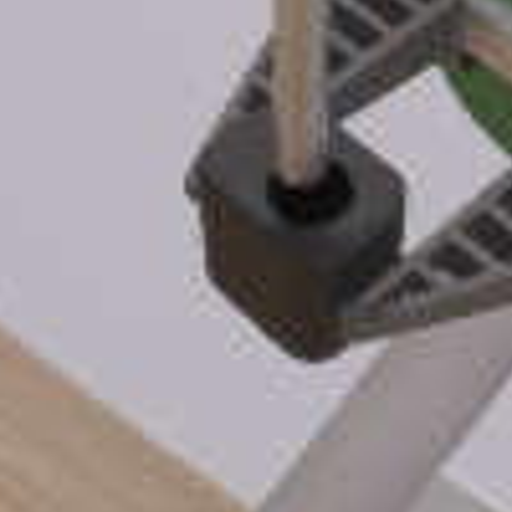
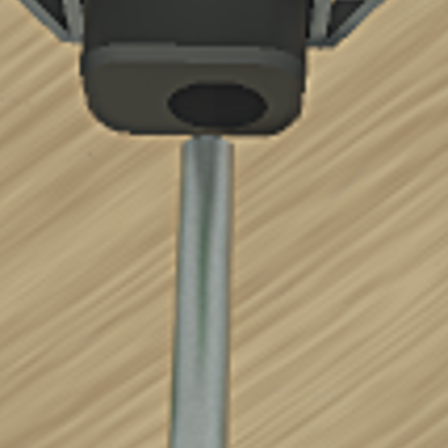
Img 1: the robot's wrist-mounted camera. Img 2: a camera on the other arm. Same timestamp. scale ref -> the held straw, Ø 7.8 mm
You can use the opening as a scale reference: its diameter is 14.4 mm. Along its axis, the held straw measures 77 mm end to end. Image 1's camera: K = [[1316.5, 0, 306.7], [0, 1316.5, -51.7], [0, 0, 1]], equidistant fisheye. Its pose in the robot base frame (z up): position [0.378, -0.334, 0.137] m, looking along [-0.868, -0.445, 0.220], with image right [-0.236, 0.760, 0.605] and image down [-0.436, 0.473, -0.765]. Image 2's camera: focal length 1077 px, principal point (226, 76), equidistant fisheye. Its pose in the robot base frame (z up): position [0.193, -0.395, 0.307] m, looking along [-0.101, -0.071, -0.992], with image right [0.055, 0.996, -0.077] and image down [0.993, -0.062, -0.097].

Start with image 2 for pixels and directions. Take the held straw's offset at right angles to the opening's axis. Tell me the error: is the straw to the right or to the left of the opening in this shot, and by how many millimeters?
To the left, 1 millimeter
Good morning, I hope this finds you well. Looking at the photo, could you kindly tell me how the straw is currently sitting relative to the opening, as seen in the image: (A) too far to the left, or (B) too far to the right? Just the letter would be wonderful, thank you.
A
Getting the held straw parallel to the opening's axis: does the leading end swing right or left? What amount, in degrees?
0°
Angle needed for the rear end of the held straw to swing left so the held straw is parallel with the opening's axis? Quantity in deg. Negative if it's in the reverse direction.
0
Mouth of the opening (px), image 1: (310, 190)
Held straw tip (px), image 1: (300, 165)
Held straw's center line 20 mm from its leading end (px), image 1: (301, 80)
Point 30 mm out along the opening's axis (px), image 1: (311, 64)
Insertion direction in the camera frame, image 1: [0.00, 0.73, 0.68]
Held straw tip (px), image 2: (207, 148)
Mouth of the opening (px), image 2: (217, 106)
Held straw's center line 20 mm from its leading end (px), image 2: (203, 283)
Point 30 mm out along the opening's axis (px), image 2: (211, 308)
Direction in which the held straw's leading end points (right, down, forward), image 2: [0.02, -0.87, 0.50]
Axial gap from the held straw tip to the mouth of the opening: 6 mm
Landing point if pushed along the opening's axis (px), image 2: (209, 109)
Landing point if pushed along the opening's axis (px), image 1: (300, 189)
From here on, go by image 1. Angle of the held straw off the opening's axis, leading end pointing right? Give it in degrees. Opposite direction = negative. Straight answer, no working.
0
